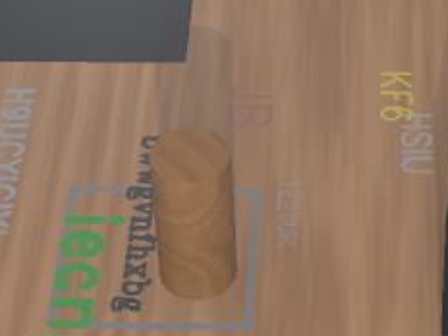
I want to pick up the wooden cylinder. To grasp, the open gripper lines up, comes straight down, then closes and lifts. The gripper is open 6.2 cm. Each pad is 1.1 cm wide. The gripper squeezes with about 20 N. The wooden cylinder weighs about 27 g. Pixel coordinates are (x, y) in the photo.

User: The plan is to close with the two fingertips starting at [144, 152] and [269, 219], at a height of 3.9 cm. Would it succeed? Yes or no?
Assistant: Yes
